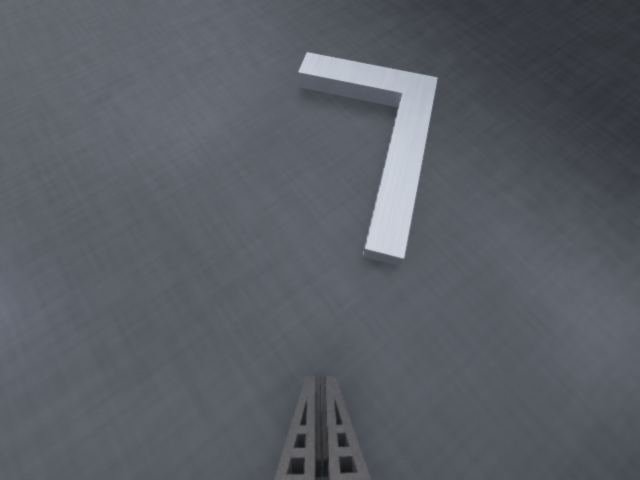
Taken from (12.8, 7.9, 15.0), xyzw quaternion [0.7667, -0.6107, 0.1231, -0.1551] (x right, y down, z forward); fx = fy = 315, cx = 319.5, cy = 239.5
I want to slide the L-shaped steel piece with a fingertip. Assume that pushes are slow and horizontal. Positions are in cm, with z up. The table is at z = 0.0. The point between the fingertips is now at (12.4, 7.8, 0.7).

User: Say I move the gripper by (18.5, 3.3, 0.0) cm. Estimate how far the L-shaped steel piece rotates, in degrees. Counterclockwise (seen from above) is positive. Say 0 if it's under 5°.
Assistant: -12

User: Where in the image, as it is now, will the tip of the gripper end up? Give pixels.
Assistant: (333, 65)

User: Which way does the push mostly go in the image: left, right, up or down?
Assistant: up

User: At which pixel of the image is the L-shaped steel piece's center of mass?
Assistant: (384, 128)

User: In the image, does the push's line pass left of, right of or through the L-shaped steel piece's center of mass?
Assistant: Left of it
